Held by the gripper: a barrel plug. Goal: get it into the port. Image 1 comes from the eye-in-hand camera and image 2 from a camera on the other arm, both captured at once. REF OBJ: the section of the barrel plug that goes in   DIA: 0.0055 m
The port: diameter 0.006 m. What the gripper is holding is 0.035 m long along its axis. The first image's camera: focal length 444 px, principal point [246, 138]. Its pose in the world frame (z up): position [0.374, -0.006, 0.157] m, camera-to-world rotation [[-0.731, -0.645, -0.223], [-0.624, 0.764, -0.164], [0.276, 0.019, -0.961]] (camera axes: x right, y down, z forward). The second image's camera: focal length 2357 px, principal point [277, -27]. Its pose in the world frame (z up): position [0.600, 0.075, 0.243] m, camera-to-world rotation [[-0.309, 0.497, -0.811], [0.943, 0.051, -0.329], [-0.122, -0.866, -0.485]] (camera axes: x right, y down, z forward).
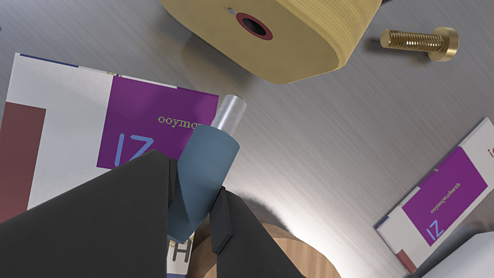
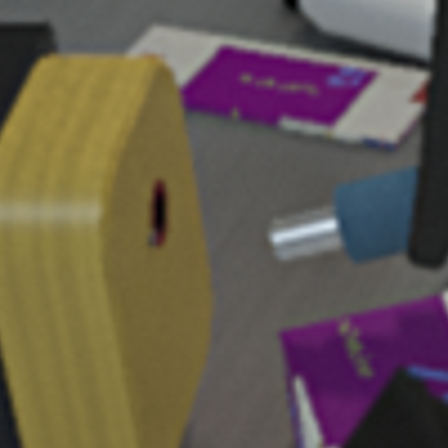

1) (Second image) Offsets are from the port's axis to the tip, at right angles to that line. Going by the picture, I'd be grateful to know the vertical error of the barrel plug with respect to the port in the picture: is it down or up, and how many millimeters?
Down, 3.8 mm

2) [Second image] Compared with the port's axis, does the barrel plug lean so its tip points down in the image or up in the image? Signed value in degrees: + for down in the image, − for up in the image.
13

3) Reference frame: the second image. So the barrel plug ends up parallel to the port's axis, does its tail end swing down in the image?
yes

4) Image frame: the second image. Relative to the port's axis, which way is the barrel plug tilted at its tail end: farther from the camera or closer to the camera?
closer

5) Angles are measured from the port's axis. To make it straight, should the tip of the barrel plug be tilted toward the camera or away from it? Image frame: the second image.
The tip should be tilted 7° toward the camera.

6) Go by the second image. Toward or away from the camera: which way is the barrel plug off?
Away from the camera

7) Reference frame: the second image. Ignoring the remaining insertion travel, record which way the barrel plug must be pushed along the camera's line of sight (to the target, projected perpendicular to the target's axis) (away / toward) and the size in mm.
Toward, 11.4 mm
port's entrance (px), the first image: [254, 26]
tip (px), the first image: [237, 98]
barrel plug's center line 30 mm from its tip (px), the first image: [179, 214]
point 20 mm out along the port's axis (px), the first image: [204, 104]
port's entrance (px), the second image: [159, 213]
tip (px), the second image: [273, 242]
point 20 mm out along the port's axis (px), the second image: [307, 213]
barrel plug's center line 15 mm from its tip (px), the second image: [376, 217]
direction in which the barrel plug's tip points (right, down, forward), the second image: [-0.92, 0.26, 0.30]
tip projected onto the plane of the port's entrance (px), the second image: [181, 241]
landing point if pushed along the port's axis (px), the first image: [265, 53]

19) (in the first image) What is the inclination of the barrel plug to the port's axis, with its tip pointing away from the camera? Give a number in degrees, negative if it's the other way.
14

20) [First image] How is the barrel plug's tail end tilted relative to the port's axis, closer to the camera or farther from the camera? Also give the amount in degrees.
closer, 14 deg

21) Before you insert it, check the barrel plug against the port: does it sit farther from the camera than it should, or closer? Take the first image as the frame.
Farther
